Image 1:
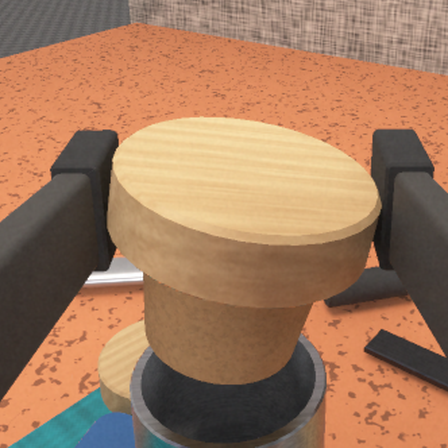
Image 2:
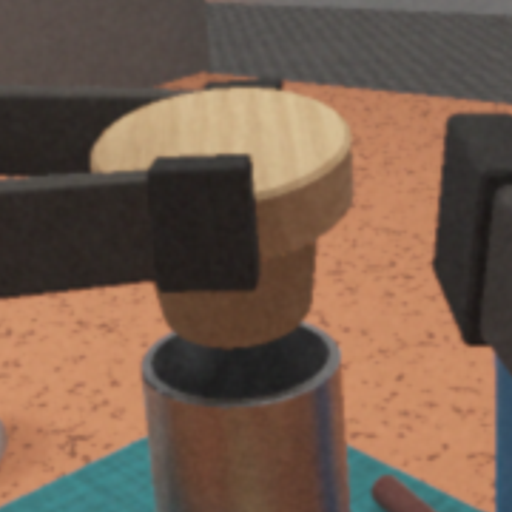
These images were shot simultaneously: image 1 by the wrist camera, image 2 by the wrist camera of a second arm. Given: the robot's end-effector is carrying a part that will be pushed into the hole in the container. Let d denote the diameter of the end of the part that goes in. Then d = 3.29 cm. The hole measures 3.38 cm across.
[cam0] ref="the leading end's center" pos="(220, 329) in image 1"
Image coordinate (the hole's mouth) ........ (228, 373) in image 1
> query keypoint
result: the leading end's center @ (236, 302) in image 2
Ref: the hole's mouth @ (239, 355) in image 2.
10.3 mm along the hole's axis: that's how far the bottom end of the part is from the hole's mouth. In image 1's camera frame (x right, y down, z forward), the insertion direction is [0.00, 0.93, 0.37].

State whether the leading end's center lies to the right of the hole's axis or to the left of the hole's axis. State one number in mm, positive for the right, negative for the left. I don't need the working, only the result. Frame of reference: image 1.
-1.2

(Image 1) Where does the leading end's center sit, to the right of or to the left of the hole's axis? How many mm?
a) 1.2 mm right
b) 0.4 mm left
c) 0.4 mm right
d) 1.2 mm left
d

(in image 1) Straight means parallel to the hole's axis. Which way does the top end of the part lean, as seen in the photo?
Right
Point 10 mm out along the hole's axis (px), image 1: (227, 331)
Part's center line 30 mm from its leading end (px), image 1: (246, 189)
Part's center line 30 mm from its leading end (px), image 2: (221, 160)
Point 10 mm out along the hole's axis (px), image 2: (235, 306)
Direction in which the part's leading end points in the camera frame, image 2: [0.11, 0.91, 0.40]
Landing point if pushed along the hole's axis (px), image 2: (241, 352)
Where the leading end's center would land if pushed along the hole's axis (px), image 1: (222, 372)

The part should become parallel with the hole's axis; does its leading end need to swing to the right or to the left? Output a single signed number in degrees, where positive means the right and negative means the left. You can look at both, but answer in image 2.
-1.2
